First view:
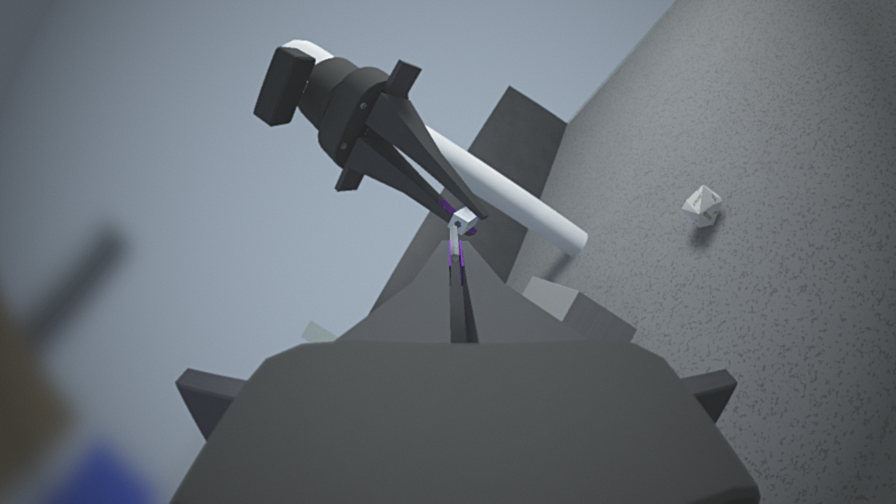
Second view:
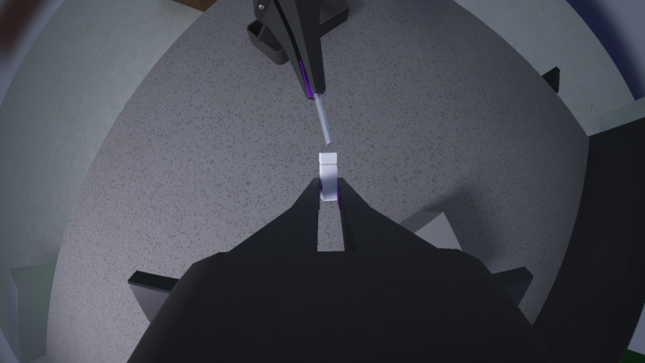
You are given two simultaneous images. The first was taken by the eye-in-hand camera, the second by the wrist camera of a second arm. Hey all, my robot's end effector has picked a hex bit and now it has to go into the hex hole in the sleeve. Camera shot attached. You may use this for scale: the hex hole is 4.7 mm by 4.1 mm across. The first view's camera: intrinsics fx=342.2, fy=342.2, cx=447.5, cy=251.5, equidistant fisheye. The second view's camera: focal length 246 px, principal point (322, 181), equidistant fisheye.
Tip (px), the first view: (453, 228)
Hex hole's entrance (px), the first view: (457, 224)
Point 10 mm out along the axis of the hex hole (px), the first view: (451, 228)
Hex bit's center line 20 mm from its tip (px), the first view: (454, 239)
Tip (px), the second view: (329, 144)
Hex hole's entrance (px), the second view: (327, 152)
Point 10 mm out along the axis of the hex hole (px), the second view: (327, 136)
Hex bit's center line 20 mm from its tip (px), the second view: (322, 115)
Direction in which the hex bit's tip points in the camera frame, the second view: [0.22, 0.96, -0.19]
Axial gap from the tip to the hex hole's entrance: 5 mm
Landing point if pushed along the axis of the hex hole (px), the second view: (329, 152)
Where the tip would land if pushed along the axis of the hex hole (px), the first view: (456, 226)
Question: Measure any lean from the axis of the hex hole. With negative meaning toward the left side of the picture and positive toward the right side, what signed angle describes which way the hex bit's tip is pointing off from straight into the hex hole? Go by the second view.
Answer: +12°
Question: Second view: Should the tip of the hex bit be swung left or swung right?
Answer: It should be swung left.
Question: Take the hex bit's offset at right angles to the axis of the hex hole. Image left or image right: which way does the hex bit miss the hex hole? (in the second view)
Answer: Image right
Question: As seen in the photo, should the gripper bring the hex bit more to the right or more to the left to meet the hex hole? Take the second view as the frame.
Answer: It should bring it more to the left.
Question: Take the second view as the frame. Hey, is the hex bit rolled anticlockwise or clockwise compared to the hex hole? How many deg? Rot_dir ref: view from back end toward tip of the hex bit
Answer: Hard to tell from this view: probably between 4 degrees clockwise and 27 degrees anticlockwise. A closer look or another angle would help.
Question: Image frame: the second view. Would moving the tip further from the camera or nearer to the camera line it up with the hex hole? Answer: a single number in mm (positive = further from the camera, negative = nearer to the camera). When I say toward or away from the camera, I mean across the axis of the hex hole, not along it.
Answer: 0
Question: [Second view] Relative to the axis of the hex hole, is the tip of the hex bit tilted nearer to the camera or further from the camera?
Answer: Nearer
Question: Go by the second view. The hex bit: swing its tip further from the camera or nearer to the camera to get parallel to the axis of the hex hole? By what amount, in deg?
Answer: 18 degrees further
